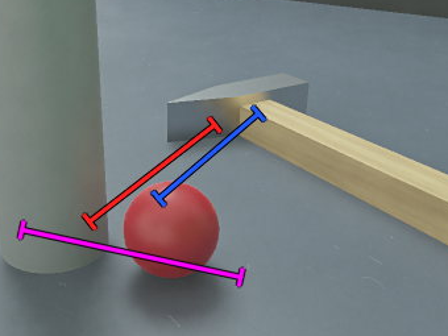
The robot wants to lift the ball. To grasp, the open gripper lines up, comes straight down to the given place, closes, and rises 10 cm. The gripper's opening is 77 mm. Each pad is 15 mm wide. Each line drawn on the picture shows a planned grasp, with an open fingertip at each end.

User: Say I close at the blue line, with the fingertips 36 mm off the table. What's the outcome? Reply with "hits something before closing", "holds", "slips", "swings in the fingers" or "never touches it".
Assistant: never touches it
